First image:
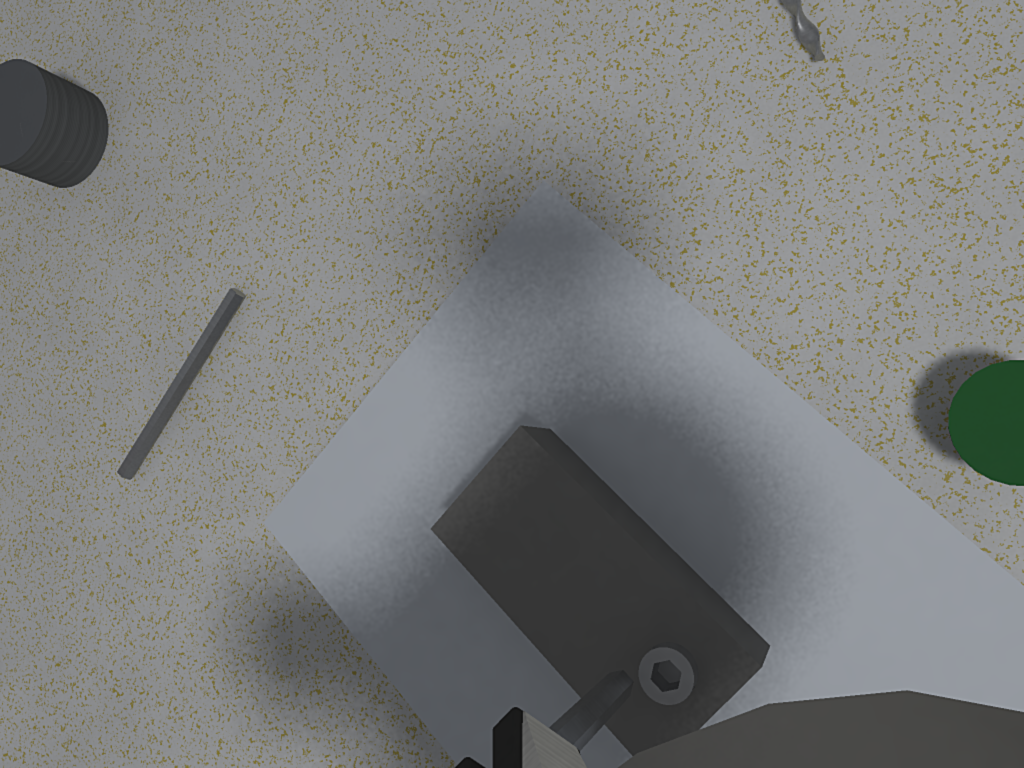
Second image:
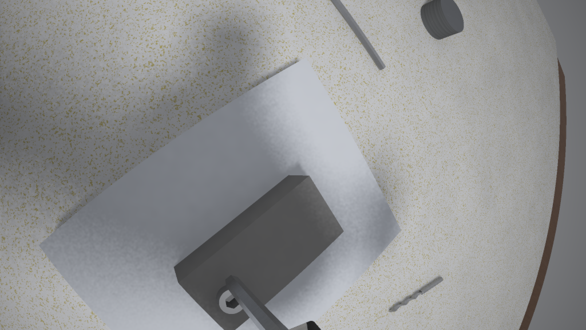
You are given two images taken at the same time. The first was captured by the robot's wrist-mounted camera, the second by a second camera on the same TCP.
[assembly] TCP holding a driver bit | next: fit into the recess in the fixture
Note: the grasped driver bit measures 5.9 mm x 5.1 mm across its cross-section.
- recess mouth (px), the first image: (665,676)
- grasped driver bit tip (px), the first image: (620,683)
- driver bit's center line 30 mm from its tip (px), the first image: (574,729)
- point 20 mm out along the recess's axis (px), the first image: (643,703)
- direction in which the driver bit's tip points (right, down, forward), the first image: [0.36, 0.09, 0.93]
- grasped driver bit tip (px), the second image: (231,281)
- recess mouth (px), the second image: (232,301)
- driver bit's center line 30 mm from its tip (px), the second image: (260,314)
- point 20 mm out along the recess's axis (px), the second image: (249,324)
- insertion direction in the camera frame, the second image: [-0.45, 0.02, 0.89]
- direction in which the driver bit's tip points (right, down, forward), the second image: [-0.45, 0.02, 0.89]
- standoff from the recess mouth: 1.3 mm
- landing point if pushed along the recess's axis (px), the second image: (230,280)
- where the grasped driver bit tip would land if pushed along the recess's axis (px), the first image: (621,682)

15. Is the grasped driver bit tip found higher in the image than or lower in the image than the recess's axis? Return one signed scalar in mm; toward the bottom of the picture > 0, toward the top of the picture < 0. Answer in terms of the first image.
2.0

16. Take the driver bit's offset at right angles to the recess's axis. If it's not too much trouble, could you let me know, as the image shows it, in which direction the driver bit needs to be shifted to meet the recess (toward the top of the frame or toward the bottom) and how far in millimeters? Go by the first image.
Toward the top of the frame, 2.0 mm
